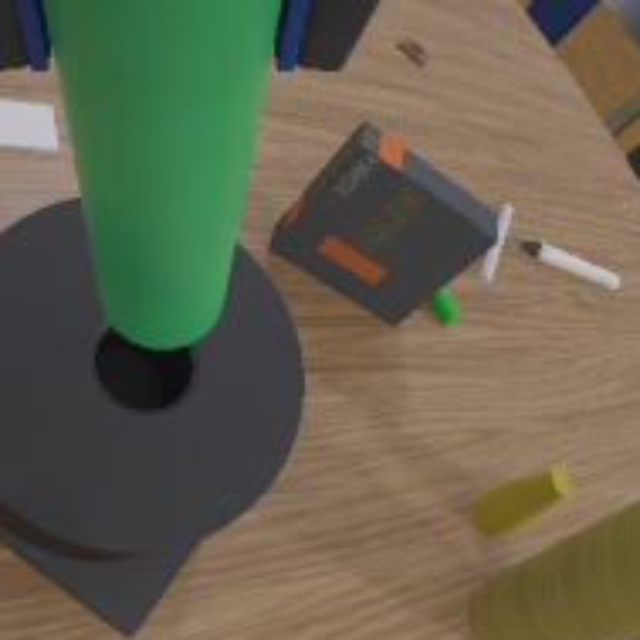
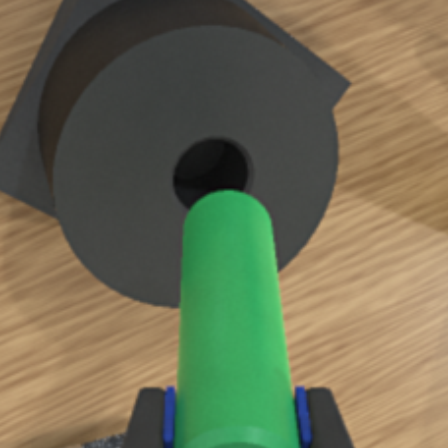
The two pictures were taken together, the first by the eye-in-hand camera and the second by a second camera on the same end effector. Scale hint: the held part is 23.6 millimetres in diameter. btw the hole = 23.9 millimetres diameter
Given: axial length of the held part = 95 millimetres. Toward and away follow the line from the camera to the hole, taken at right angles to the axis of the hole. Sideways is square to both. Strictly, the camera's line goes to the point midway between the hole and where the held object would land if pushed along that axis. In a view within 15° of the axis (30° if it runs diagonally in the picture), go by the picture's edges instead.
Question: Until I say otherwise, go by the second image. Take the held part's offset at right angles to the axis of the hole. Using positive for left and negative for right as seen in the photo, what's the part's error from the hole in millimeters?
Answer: +4 mm
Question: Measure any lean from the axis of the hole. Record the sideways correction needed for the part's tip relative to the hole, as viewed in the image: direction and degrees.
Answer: Left, 13°
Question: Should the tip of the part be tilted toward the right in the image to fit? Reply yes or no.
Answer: no
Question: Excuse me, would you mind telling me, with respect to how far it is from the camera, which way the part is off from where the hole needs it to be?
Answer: Too near the camera
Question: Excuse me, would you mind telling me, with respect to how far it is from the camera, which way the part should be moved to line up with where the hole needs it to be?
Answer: Farther from the camera
